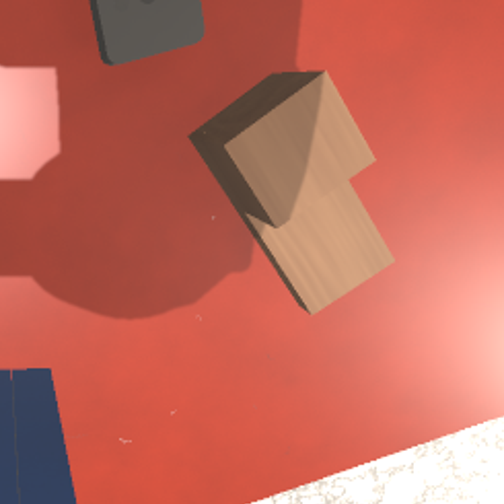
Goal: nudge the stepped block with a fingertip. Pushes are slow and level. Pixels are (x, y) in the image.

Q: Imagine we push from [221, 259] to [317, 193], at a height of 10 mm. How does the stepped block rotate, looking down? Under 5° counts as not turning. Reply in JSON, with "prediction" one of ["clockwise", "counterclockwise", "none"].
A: {"prediction": "counterclockwise"}

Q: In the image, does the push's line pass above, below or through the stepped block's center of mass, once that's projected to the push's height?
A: Below it

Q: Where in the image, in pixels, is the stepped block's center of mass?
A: [287, 176]
